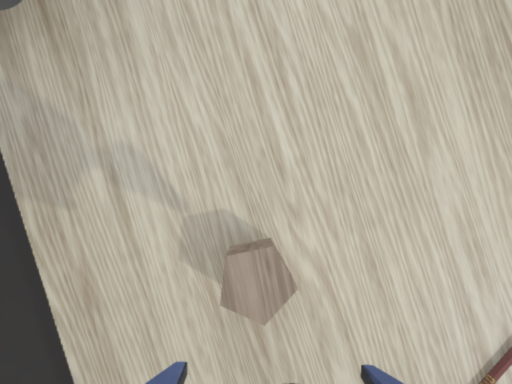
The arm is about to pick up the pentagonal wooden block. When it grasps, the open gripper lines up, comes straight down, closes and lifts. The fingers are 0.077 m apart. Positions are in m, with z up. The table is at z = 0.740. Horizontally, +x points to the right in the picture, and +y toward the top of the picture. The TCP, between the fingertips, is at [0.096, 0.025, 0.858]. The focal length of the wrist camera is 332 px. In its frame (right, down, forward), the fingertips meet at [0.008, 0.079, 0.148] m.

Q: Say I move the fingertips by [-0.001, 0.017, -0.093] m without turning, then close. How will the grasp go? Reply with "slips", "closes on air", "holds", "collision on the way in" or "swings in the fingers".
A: holds

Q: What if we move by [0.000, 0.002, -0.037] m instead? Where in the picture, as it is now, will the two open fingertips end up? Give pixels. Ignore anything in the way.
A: [201, 329] and [339, 331]

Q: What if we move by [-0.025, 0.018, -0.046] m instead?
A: [160, 294] and [292, 297]

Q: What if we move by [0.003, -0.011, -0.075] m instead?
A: [214, 323] and [328, 325]
